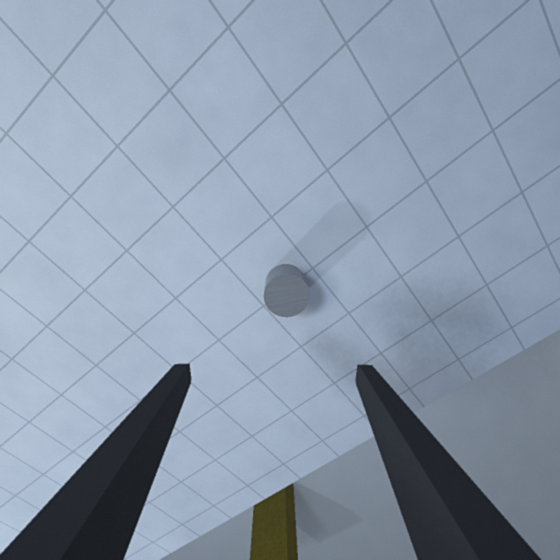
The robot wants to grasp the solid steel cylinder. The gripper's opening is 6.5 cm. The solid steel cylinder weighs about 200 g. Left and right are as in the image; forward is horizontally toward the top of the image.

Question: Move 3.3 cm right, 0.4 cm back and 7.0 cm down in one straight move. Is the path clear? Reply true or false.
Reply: true

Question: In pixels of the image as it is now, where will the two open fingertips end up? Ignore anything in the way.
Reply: (275, 306) and (373, 307)

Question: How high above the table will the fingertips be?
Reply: 4.7 cm
